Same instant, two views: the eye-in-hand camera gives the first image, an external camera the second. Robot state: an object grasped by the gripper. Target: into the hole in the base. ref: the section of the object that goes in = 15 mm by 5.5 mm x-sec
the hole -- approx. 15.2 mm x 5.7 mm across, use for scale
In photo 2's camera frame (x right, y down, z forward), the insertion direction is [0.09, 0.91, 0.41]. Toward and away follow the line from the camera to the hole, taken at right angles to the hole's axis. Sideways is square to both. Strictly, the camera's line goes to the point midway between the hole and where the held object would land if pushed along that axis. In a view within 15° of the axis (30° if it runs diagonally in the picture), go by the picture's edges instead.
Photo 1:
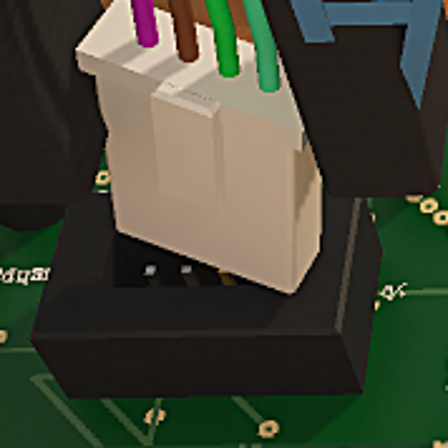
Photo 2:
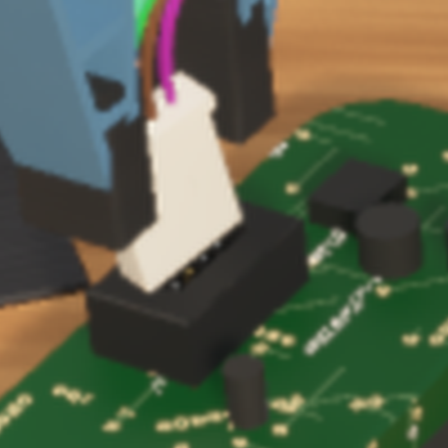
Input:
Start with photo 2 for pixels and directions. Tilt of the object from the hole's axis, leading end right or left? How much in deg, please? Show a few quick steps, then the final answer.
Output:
Leading end at (182, 246)
10 mm back along its center line: (163, 186)
If it were straight, that would be at (173, 174)
The difference has a component of 12.1 px left
At about 8.52 px/mm, that's 12.1 / 8.52 = 1.4 mm
Its tail end leans asin(1.4 / 10) = 8° that way, so its leading end points right
Final answer: right, 8 degrees
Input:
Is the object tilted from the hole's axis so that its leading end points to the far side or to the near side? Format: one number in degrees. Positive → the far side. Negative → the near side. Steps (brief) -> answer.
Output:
Leading end at (182, 246)
10 mm back along its center line: (163, 186)
If it were straight, that would be at (173, 174)
The difference has a component of 8.6 px to the near side
At about 4.66 px/mm, that's 8.6 / 4.66 = 1.8 mm
Its tail end leans asin(1.8 / 10) = 10° that way, so its leading end points to the far side
Final answer: +10
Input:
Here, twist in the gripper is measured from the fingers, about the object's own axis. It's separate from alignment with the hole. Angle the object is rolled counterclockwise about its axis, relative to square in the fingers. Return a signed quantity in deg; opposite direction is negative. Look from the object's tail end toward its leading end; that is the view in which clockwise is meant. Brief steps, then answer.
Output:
Across its leading end, its midline runs from (134, 283) to (228, 209)
Square in the fingers, that would run from (148, 290) to (215, 202)
So it's rolled about 17° clockwise
Final answer: -17
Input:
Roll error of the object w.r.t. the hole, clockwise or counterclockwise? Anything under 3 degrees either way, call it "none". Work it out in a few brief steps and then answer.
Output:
Across its leading end, its midline runs from (134, 283) to (228, 209)
Matched to the hole, that would run from (148, 290) to (215, 202)
So it's rolled about 17° clockwise
Final answer: clockwise
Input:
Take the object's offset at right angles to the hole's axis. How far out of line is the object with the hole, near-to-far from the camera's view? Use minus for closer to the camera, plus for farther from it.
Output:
-1.8 mm
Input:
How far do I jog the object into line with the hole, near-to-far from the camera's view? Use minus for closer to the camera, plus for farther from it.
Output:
+1.8 mm
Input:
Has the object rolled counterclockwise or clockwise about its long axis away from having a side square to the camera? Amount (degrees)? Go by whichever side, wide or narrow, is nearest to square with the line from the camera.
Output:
counterclockwise, 28 degrees
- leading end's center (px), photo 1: (219, 239)
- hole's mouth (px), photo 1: (199, 258)
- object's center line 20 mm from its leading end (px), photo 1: (209, 65)
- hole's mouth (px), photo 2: (194, 253)
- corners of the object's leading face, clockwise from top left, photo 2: (120, 273), (213, 199), (243, 219), (149, 294)
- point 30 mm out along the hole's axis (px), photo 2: (170, 37)
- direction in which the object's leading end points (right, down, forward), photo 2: [0.22, 0.79, 0.57]
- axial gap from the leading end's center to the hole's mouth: 2.4 mm
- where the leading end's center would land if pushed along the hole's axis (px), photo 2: (183, 262)
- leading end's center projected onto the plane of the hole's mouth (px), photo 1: (227, 257)
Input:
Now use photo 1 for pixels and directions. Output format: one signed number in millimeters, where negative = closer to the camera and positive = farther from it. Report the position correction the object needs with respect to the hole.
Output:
1.1
